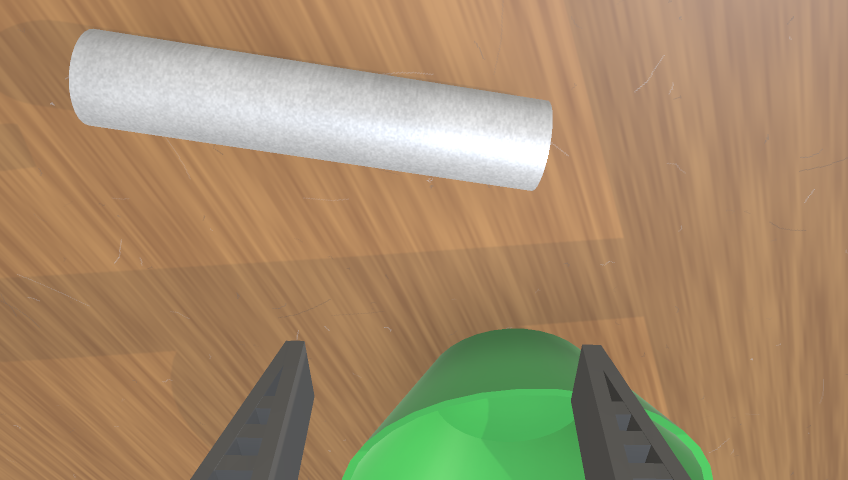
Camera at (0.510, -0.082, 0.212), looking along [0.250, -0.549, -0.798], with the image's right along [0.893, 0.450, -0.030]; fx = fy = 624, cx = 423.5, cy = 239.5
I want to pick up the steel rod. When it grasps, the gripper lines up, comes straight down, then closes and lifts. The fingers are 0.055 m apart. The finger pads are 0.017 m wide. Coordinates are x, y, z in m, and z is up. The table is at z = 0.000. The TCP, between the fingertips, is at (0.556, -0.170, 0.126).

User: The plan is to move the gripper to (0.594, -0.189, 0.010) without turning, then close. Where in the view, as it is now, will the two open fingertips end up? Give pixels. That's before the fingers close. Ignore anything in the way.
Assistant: (437, 201) and (580, 202)

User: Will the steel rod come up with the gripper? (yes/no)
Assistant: no

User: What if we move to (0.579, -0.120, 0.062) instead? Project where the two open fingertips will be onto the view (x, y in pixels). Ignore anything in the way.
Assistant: (505, 91) and (725, 92)

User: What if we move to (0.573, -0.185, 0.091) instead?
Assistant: (372, 324) and (576, 327)
